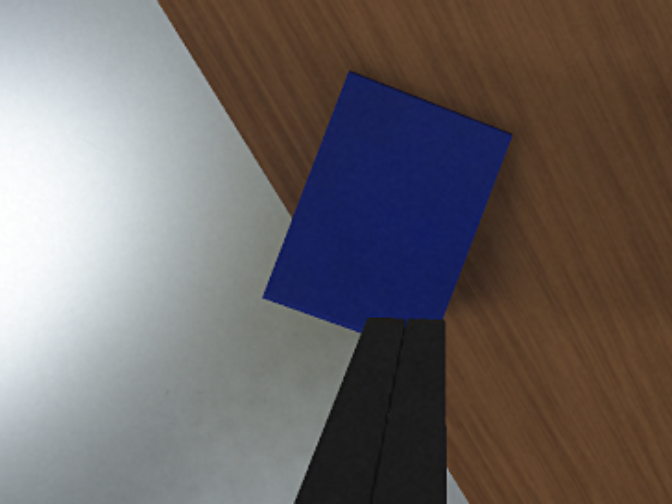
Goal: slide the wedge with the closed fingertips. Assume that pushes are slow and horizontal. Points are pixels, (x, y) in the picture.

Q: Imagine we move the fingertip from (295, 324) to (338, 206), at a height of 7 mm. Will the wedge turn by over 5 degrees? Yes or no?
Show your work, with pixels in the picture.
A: In the picture, it goes mostly up.
The center of mass is at (380, 235).
The push's line passes left of the center of mass.
Pushing up, left of the center of mass, turns it clockwise.
Answer: Yes
